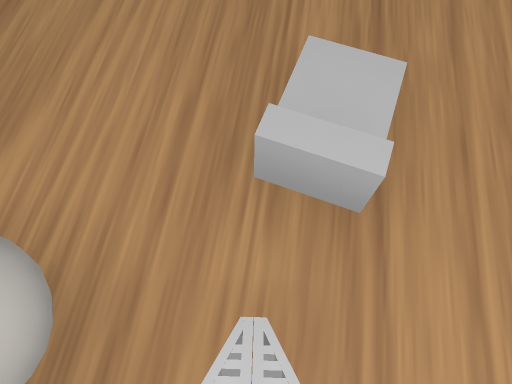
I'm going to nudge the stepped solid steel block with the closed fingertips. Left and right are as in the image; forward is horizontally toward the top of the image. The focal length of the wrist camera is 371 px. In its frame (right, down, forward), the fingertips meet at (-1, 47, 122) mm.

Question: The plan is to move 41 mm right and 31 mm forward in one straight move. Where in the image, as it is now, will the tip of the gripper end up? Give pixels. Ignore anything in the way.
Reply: (364, 244)

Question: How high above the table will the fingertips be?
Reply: 27 mm

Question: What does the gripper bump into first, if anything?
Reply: Nothing
